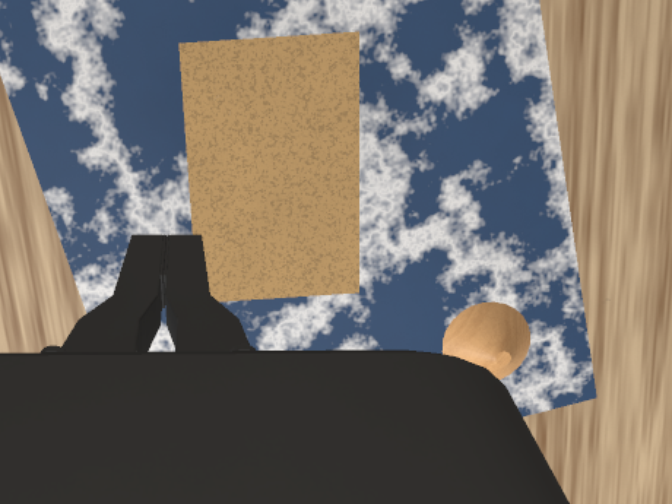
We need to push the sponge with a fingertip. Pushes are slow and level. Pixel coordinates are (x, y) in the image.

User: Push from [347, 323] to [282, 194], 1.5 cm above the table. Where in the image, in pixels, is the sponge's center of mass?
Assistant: [269, 169]

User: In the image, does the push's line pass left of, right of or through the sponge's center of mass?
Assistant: Through it

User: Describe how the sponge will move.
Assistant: It slides along with almost no turn.
